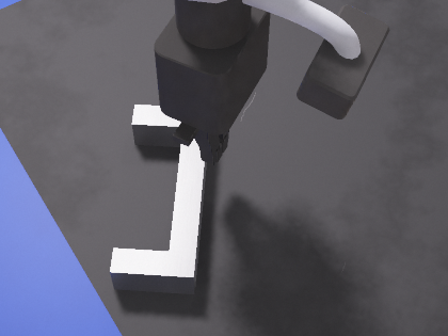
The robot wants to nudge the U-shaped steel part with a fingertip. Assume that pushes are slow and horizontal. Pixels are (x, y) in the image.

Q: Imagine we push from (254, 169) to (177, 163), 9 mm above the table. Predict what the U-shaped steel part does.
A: It slides, and turns counterclockwise by about 20° (seen from above).

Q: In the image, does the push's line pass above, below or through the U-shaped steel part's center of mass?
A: Above it

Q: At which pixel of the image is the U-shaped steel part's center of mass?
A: (176, 196)

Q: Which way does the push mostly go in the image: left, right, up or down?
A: left
